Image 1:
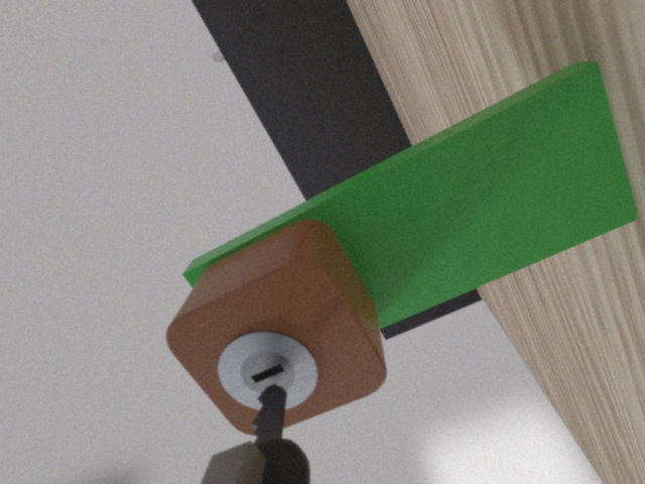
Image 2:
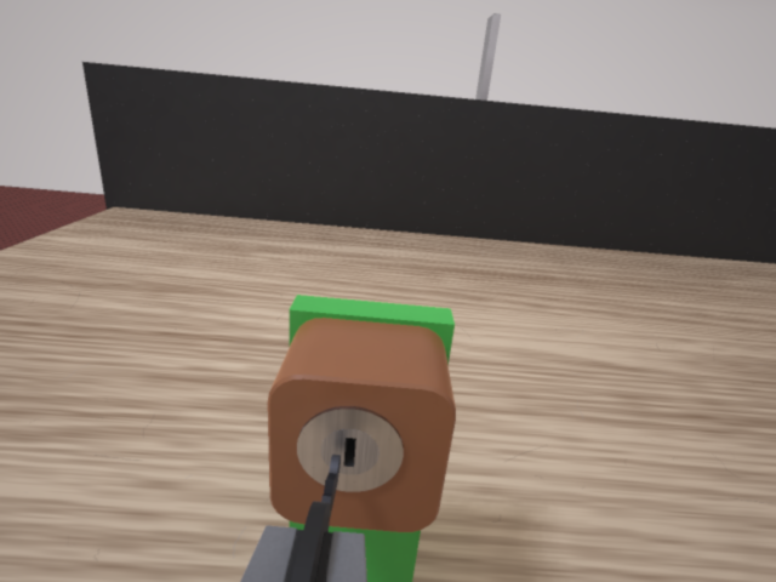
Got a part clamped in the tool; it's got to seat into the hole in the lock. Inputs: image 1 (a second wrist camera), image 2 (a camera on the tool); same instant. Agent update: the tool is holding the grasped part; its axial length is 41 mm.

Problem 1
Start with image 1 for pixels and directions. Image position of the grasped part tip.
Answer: (272, 387)
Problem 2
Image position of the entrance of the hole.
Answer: (267, 373)
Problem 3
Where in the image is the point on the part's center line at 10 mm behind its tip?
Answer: (267, 419)
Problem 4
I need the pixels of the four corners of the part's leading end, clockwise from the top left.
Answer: (266, 386), (274, 383), (278, 388), (270, 391)
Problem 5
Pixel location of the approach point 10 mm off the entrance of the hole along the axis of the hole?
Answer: (261, 402)
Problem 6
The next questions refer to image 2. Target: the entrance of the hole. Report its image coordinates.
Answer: (349, 452)
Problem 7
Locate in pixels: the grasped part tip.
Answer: (336, 458)
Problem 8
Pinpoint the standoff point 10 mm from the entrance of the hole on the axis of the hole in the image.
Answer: (345, 484)
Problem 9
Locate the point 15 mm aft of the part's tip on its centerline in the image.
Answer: (324, 511)
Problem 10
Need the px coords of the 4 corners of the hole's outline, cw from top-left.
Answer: (345, 437), (356, 438), (354, 467), (343, 466)
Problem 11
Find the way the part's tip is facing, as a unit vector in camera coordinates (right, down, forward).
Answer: [0.06, -0.39, 0.92]
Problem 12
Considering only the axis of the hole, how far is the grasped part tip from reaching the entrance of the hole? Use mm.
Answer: 2.3 mm
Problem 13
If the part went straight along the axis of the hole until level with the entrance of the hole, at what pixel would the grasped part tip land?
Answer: (338, 451)
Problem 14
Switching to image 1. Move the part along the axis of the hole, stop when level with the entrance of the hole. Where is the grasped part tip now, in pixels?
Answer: (273, 381)
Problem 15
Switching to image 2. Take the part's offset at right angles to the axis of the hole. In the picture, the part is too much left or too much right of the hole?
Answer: Too much left
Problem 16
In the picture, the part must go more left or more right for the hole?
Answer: More right
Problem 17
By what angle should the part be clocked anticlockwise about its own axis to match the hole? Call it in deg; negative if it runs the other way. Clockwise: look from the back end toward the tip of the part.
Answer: 0
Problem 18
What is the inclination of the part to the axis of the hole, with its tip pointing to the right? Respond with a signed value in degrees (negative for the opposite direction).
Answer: +2
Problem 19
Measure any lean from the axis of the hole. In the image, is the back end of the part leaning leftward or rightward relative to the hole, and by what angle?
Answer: Leftward, 2°
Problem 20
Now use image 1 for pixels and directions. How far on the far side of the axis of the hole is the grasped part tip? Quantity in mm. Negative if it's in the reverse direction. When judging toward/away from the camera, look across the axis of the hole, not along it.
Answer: +2.1
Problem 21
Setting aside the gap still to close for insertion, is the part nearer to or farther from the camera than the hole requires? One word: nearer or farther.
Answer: farther
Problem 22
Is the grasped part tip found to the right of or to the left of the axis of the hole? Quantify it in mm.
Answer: 1.9 mm right
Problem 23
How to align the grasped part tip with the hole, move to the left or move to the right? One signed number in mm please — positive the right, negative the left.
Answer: -1.9
